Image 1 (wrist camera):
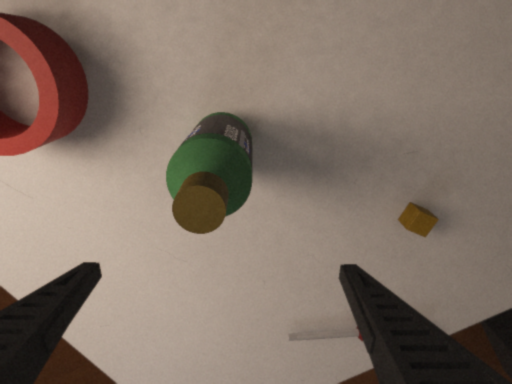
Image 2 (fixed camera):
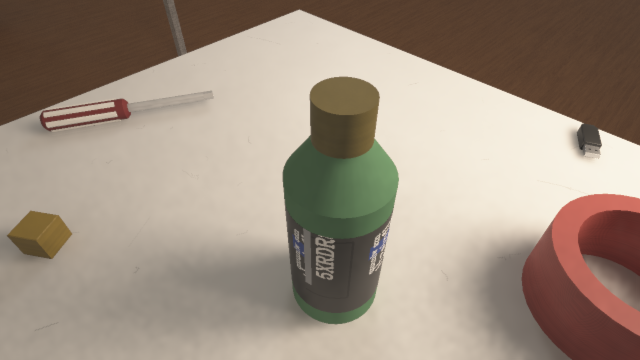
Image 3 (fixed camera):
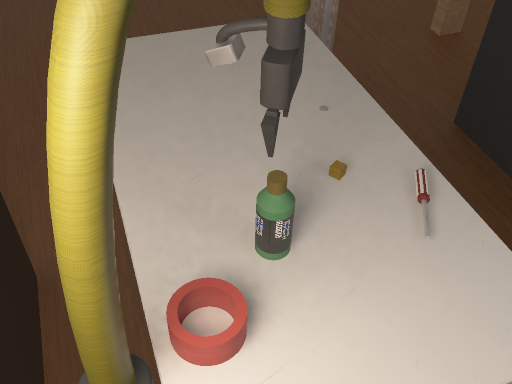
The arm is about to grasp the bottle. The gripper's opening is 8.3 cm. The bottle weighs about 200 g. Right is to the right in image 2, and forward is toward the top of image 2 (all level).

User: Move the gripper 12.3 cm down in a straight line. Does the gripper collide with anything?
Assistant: Yes
